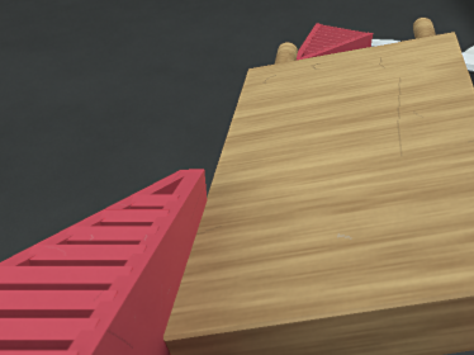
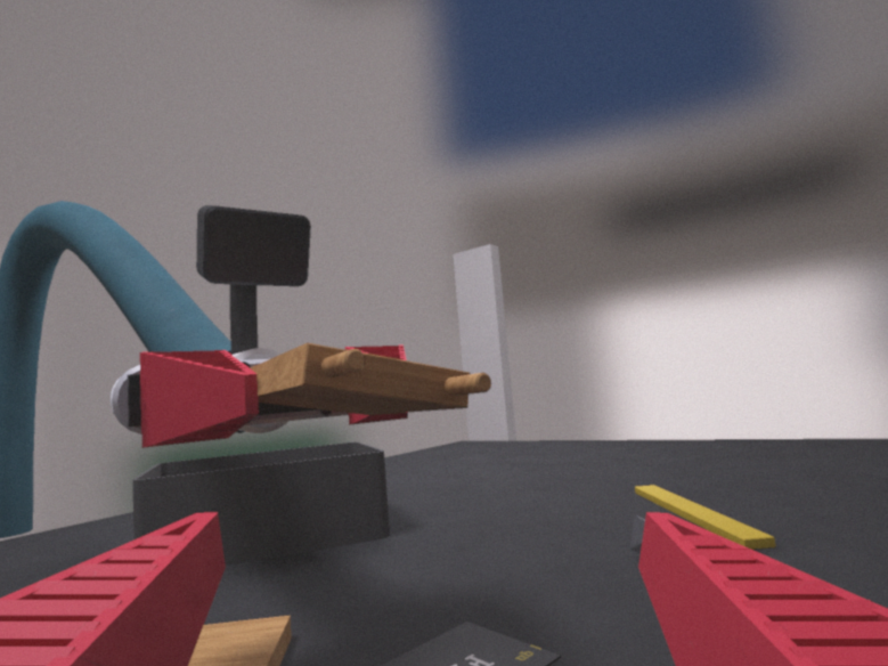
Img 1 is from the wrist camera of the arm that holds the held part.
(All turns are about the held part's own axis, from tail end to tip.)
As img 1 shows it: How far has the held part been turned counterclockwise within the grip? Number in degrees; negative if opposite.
11
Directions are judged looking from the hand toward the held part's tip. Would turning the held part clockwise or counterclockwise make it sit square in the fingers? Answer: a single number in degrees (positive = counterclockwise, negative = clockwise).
-11
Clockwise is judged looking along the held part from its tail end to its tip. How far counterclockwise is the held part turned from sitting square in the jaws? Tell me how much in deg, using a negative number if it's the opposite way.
11
